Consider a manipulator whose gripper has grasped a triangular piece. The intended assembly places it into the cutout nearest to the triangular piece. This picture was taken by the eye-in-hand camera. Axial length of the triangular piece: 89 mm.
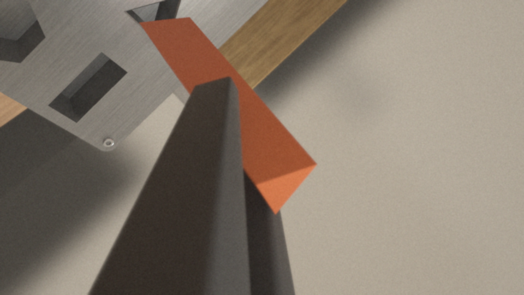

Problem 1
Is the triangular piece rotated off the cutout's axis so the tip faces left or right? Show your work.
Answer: Tip at [164, 33]
50 mm back along its center line: [221, 107]
If it were straight, that would be at [209, 95]
The difference has a component of 11.7 px right
At about 2.9 px/mm, that's 11.7 / 2.9 = 4.0 mm
Its back end leans asin(4.0 / 50) = 5° that way, so its tip points left
=> left
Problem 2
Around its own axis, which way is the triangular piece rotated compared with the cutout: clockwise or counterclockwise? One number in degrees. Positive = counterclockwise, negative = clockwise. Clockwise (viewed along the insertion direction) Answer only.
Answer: -13
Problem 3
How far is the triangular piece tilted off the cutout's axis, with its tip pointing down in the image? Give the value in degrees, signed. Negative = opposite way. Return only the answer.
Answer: -7
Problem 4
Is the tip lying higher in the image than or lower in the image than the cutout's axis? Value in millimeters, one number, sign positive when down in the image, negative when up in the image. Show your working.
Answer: Tip at [164, 33], cutout at [158, 19]
Gap along the axis ≈ 8.8 mm
Pushed straight in, it lands at [158, 24]
Its miss has a component of 5.2 px down in the image
Scale that way ≈ 2.31 px/mm
Offset = 5.2 / 2.31 = 2.3 mm
=> 2.3
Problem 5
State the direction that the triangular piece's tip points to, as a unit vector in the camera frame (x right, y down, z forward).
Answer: [-0.51, -0.65, 0.56]
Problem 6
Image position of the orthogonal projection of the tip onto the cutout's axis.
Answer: [164, 28]
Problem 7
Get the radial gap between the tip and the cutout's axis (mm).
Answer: 2.3 mm
